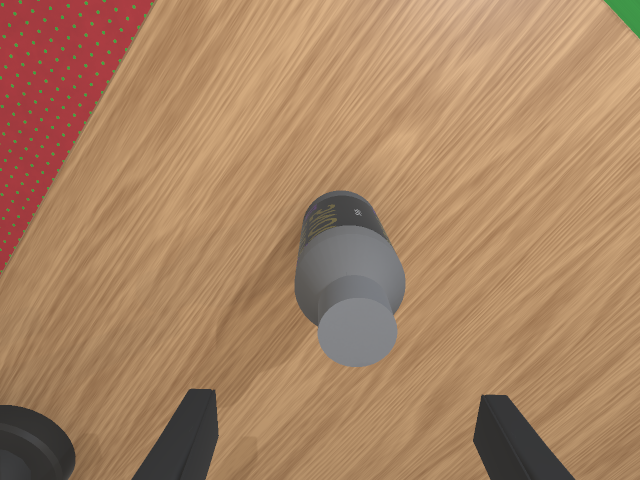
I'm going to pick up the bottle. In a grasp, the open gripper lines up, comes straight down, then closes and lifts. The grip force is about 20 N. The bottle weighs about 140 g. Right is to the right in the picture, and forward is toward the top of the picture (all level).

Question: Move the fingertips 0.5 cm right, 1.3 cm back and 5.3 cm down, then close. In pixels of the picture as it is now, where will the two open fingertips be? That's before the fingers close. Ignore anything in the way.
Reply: [261, 346] and [437, 350]

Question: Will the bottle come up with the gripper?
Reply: No
